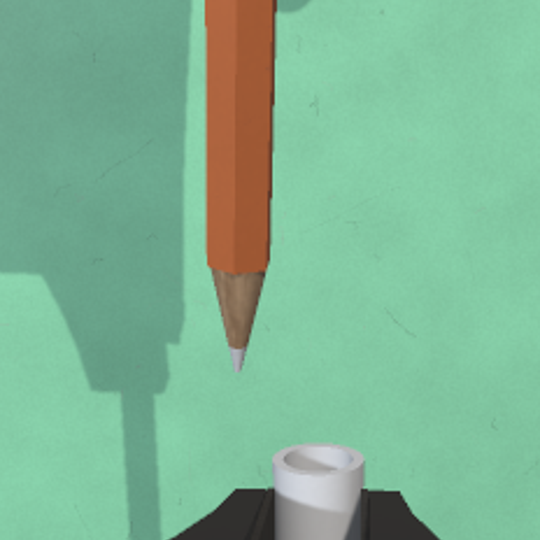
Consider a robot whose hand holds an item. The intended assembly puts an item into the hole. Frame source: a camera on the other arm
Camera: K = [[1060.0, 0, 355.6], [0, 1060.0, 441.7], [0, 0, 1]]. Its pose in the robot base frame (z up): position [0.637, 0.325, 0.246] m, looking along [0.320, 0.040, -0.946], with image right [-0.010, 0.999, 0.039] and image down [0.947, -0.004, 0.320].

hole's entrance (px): (318, 458)
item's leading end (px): (237, 370)
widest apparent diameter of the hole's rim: 70 px
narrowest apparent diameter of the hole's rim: 25 px
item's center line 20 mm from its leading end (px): (239, 198)
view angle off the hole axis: 69 degrees
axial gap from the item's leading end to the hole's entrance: 11 mm
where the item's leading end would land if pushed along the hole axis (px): (240, 463)

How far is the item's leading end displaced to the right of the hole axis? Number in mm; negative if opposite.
-9

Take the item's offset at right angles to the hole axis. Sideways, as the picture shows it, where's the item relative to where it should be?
Too far left

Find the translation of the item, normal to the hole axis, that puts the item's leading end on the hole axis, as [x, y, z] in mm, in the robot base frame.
[0.0, 9.2, -1.4]

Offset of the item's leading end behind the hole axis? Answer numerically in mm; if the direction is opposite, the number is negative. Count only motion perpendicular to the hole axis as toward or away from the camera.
-1

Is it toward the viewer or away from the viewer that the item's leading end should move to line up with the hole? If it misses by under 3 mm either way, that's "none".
none

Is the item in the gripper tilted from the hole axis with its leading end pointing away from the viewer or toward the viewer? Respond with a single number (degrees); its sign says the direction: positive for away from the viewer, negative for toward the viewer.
9

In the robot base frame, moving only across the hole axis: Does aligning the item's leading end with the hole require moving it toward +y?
yes

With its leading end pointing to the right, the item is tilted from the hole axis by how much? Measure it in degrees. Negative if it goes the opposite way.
-2

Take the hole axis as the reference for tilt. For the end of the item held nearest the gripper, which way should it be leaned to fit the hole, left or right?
left

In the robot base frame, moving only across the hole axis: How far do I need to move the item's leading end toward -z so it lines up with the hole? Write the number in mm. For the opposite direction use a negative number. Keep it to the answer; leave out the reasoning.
1
